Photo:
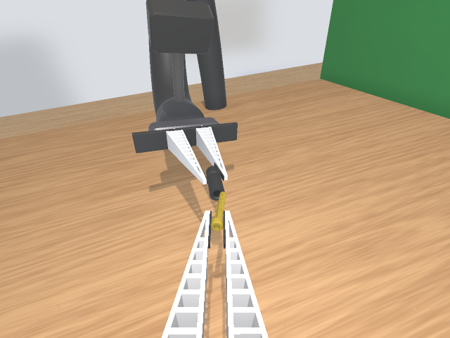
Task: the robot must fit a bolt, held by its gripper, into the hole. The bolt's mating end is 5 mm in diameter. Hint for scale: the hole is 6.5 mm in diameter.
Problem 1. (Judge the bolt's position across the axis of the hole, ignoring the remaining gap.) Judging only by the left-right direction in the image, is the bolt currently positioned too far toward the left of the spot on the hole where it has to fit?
No
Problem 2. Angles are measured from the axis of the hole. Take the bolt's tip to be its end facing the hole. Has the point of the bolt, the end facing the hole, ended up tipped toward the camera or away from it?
Away from it
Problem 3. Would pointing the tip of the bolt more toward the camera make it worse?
No
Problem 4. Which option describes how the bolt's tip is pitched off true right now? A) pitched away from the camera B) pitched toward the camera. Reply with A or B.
A
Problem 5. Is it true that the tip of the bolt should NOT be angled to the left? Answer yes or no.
no
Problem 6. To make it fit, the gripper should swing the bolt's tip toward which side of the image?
Left
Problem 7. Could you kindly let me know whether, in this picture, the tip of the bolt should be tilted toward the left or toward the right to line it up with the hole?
The tip should be tilted toward the left.
